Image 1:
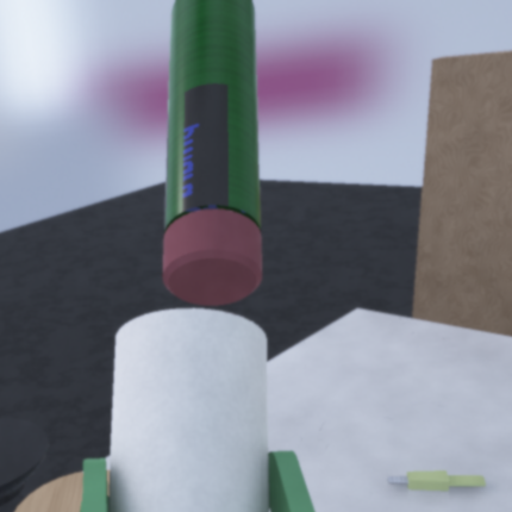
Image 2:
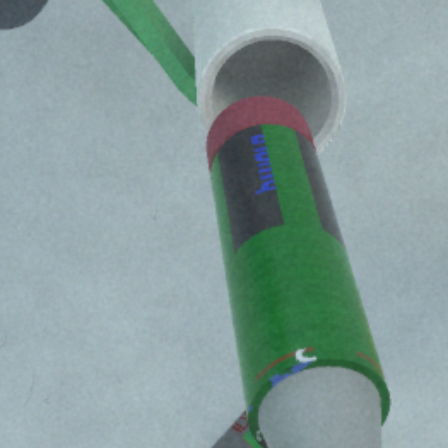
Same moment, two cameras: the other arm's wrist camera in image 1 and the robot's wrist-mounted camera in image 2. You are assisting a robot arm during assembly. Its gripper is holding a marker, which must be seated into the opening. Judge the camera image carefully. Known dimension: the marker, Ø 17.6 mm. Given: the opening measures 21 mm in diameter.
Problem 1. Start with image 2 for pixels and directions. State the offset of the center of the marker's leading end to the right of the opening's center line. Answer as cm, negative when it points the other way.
-0.34
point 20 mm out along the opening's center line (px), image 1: (192, 238)
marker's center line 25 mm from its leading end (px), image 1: (212, 168)

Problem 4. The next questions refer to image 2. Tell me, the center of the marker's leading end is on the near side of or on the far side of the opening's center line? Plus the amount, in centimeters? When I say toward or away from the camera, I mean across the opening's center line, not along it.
0.15 cm to the far side

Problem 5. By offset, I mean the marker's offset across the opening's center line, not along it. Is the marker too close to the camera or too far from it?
Too far
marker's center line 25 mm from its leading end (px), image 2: (278, 229)

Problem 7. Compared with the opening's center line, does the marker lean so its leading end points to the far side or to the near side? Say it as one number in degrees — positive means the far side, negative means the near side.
-3
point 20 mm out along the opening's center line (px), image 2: (282, 158)
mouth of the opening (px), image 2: (272, 103)
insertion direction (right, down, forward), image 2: [-0.11, -0.70, 0.71]
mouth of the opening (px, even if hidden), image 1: (190, 340)
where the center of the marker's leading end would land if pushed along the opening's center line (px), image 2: (254, 114)

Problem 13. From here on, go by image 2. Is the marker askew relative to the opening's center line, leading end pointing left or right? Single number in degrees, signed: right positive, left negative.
-2

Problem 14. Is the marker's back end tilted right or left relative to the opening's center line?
right
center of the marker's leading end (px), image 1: (212, 283)
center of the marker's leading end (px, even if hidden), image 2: (258, 143)
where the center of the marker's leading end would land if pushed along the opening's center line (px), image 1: (211, 338)
